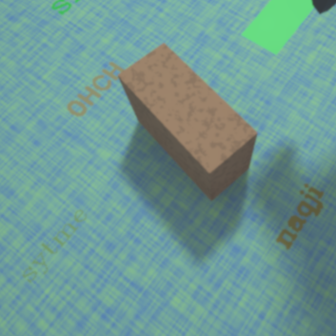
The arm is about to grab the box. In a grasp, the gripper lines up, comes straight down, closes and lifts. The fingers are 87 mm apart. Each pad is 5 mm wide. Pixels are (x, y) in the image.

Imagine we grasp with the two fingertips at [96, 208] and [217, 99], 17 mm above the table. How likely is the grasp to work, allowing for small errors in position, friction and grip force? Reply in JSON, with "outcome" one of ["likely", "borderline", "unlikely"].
{"outcome": "likely"}
